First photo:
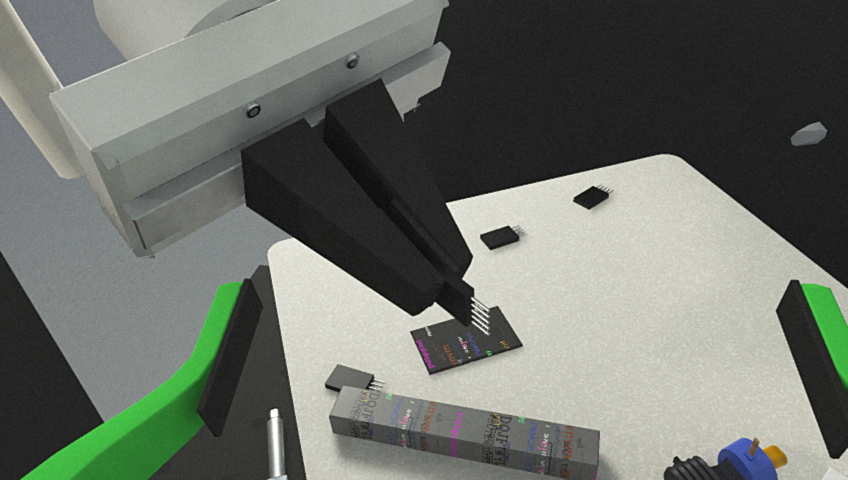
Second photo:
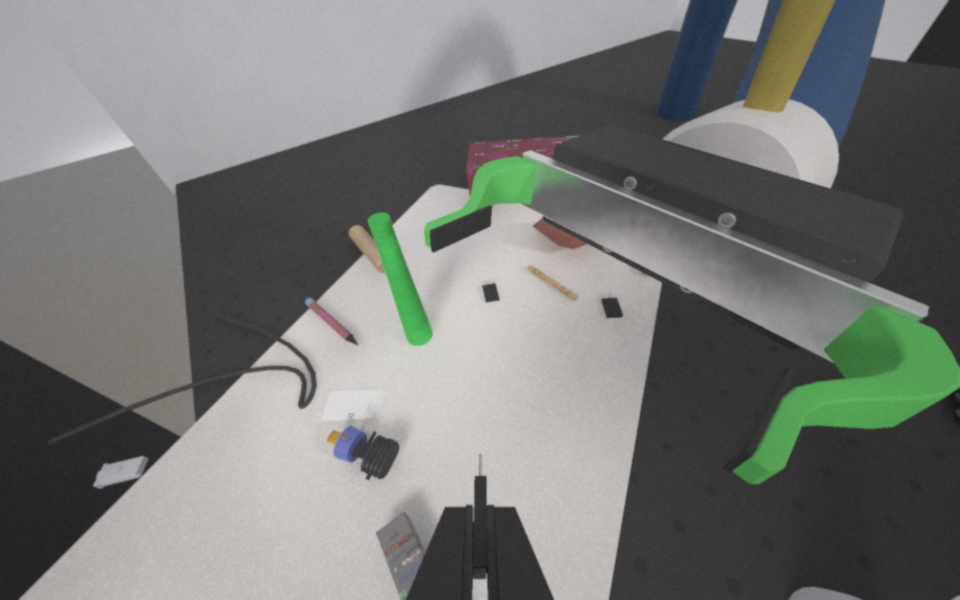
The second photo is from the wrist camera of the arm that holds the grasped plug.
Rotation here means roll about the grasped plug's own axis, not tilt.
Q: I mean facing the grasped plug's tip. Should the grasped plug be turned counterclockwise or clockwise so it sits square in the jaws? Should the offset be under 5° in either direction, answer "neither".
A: neither
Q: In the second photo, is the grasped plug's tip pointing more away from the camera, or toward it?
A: Away
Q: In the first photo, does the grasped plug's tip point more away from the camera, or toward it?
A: Toward
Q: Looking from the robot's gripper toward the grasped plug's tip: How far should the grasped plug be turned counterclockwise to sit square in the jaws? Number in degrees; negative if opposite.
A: 1
